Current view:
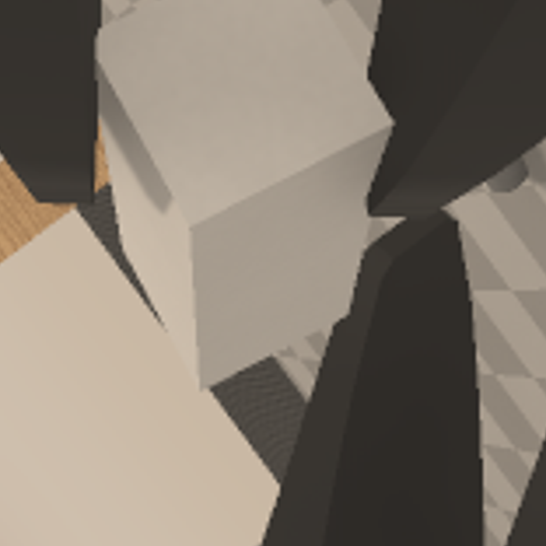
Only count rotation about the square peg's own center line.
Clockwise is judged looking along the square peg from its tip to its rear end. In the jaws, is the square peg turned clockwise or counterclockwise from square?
Clockwise
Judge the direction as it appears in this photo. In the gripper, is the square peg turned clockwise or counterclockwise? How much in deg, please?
30° counterclockwise
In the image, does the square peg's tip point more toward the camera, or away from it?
Away
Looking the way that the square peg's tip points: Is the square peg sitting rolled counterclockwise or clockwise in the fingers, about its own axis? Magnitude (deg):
30° counterclockwise
